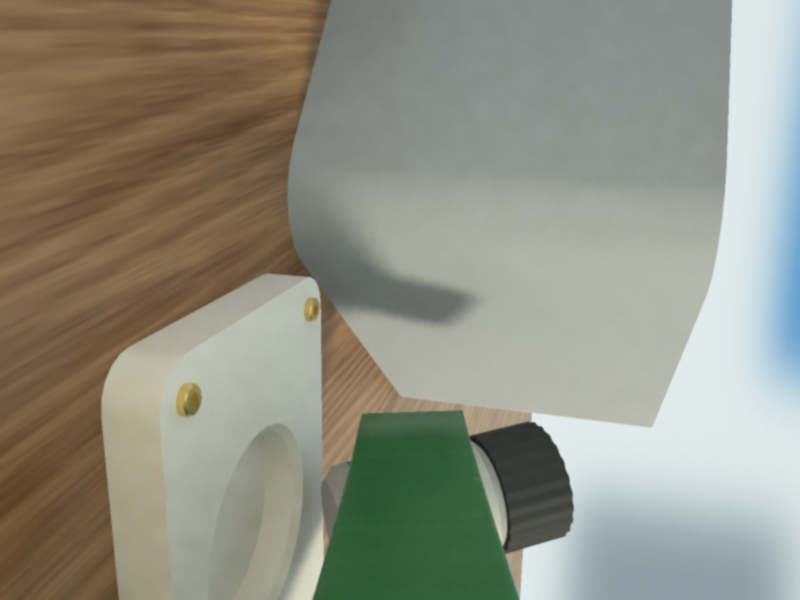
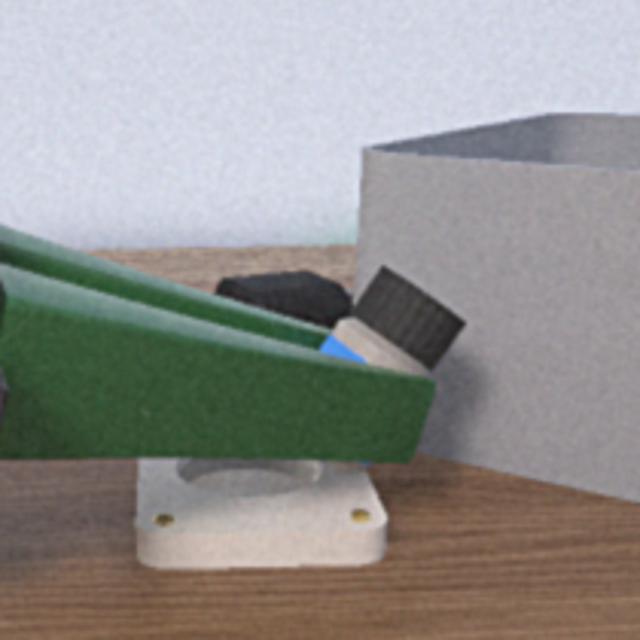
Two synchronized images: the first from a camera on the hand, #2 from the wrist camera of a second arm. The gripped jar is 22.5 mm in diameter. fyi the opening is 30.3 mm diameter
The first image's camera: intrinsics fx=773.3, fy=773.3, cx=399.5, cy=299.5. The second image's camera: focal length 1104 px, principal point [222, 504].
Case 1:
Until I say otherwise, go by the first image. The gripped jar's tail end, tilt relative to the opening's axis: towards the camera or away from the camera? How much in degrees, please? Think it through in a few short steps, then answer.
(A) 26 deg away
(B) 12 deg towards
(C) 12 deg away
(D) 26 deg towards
If it were straight, the gripped jar would be seen about 73° from end-on
It's seen about 99° from end-on
Its tail end leans 99 - 73 = 26° away from the camera, so its leading end points towards the camera
Final answer: A
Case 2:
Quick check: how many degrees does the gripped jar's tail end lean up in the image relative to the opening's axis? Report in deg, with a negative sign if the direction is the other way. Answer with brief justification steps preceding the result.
Leading end at [335, 534]
30 mm back along its center line: [496, 491]
If it were straight, that would be at [513, 565]
The difference has a component of 74.3 px up in the image
At about 6.1 px/mm, that's 74.3 / 6.1 = 12.2 mm
Its tail end leans asin(12.2 / 30) = 24° that way, so its leading end points down in the image
Final answer: 24
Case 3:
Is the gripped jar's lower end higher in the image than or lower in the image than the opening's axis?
Higher
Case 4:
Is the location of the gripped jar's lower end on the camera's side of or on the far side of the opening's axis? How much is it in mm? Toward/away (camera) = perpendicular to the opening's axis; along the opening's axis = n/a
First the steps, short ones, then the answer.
The first image: leading end at [335, 534], opening at [261, 531]
The second image: leading end at [314, 449], opening at [248, 467]
Let g be the gap along the axis, d the offset away from the first image's camera, and s the offset downward in the first image
s ≈ -1.5 mm
In the first image it looks 12.1 mm out along the axis: 0.93 g + 0.37 d = 12.1
In the second image it looks 14.1 mm across the axis (right is positive): 0.86 d - 0.5 s = 14.1
Solving: g = 6.8 mm, d = 15.5 mm
Final answer: 15.5 mm to the far side
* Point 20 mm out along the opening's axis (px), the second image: [249, 380]
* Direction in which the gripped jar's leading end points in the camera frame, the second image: [-0.56, 0.80, 0.21]
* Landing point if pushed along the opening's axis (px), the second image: [313, 479]
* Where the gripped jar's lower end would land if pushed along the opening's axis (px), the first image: [297, 528]
